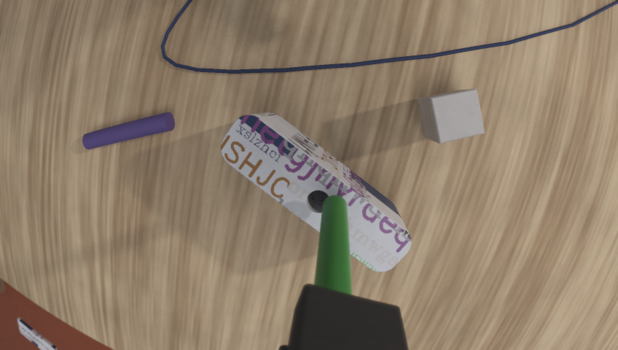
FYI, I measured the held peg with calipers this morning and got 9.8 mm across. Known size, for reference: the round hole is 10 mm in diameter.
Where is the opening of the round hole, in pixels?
(318, 201)
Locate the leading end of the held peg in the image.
(334, 205)
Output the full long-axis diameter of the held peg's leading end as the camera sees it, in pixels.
20 px
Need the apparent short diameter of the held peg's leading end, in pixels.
18 px
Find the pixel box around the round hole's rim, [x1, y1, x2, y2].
[306, 190, 330, 213]
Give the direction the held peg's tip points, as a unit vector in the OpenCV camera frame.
[0.08, -0.32, 0.95]
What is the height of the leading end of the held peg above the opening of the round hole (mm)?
7 mm
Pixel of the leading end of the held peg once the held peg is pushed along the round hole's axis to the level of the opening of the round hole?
(335, 200)
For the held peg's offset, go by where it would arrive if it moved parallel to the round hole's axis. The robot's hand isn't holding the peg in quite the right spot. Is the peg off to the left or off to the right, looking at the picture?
It's off to the right.
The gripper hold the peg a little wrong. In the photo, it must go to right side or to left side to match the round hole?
Left side
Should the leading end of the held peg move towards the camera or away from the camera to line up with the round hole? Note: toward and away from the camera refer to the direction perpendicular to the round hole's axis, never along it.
Away
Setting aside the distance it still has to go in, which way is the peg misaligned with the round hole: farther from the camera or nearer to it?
Nearer
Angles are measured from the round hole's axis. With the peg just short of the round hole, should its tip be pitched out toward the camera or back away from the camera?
Back away from the camera
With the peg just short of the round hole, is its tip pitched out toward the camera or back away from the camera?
Out toward the camera
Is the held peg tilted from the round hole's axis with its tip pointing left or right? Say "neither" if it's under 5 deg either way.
neither
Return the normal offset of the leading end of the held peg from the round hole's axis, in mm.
7 mm
